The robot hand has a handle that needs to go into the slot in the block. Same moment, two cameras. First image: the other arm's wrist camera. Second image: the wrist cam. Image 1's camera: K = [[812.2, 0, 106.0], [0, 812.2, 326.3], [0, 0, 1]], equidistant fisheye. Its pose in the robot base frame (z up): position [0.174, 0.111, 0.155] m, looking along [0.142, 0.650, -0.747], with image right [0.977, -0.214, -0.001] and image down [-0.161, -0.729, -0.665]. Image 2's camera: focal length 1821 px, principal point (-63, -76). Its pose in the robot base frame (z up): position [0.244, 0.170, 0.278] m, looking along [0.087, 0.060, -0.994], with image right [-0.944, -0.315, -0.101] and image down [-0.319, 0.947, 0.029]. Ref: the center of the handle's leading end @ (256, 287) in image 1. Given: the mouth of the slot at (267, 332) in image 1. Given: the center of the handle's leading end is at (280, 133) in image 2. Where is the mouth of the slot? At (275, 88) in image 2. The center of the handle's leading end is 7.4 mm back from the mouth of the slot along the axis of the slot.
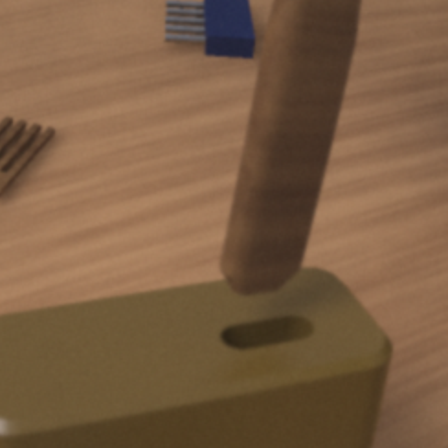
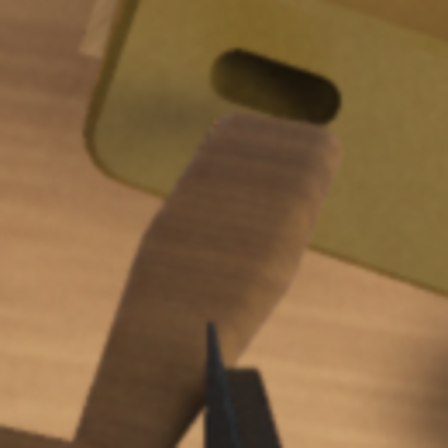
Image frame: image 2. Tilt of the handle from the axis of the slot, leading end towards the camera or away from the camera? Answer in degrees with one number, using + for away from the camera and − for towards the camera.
+4
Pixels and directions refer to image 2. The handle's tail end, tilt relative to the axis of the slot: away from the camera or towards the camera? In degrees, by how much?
4 degrees towards
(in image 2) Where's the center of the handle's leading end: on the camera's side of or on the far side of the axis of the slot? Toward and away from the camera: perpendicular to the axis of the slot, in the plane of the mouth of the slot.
far side
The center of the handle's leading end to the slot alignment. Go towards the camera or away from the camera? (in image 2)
towards
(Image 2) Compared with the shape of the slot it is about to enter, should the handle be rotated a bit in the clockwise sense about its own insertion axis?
Yes
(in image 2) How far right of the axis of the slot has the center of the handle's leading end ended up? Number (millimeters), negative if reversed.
+0.6
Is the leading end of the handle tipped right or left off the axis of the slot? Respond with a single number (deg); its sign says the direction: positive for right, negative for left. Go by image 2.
+9
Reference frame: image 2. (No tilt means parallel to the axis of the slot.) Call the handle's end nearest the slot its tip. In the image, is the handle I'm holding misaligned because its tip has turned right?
Yes
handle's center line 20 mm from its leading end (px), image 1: (282, 173)
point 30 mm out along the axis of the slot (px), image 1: (279, 163)
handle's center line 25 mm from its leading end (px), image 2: (245, 203)
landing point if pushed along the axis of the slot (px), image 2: (280, 111)
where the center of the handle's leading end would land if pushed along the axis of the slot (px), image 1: (253, 324)
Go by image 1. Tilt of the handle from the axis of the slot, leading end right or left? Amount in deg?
9 degrees left
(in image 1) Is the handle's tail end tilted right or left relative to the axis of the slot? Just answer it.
right
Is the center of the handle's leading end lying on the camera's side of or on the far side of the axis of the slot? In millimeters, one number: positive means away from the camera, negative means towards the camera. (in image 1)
+1.7
